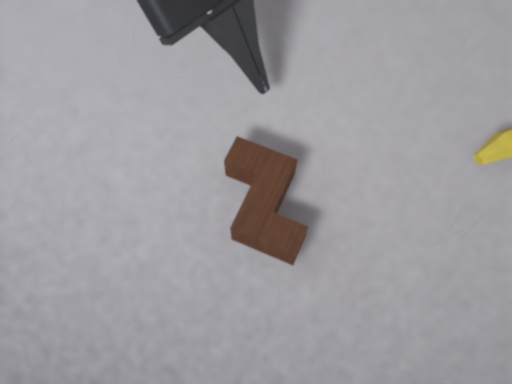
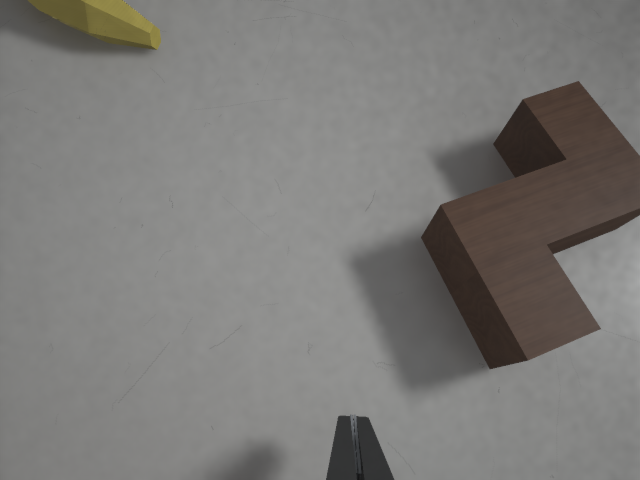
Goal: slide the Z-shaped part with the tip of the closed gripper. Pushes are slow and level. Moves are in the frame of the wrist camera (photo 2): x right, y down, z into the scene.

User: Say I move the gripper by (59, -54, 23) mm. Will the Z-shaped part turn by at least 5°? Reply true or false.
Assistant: false

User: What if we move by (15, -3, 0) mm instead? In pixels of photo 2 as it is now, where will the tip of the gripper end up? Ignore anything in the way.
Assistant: (404, 411)

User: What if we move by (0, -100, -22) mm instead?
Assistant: (360, 26)

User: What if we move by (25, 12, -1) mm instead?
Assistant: (440, 465)

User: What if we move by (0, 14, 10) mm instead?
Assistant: (349, 452)

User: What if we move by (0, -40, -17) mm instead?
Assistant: (358, 287)
